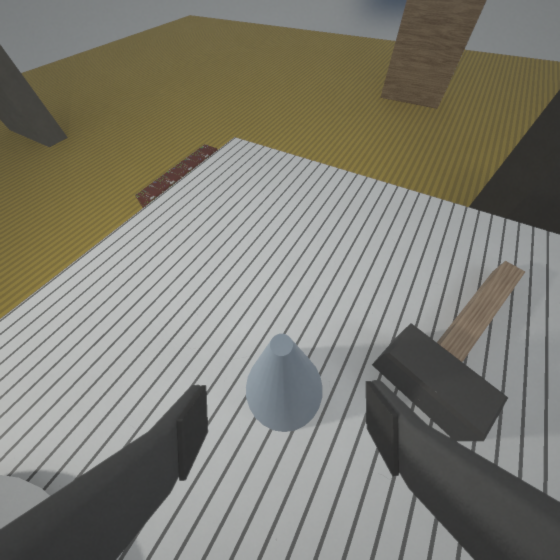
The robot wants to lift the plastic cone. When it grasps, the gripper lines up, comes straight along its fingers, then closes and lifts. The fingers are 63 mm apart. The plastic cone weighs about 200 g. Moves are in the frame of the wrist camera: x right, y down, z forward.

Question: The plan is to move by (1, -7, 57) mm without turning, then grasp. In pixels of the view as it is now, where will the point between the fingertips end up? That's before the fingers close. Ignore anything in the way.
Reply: (284, 348)

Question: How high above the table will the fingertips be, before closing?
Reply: 106 mm

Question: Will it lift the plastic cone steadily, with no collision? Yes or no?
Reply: Yes

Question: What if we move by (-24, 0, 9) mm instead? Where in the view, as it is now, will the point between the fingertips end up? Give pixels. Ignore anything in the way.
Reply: (231, 396)
